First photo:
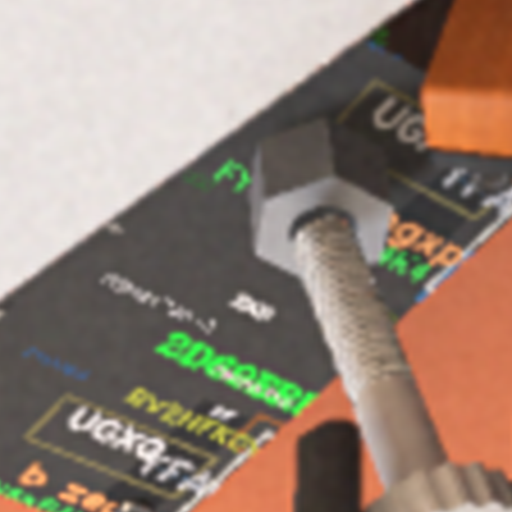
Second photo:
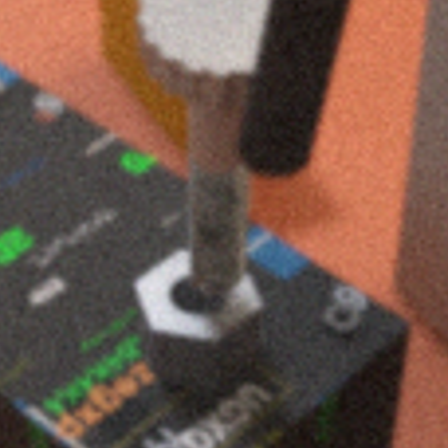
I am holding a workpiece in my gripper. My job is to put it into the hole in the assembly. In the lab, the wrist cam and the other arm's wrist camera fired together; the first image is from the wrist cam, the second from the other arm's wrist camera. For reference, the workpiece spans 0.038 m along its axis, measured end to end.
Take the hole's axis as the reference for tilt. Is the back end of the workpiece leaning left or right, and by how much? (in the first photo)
Right, 10°
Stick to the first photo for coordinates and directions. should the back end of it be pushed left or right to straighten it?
left
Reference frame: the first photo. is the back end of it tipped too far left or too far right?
right
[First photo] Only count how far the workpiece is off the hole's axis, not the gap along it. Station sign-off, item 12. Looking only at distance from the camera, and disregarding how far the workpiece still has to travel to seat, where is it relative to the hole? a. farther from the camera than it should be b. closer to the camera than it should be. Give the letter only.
b
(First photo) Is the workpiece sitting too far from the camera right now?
No
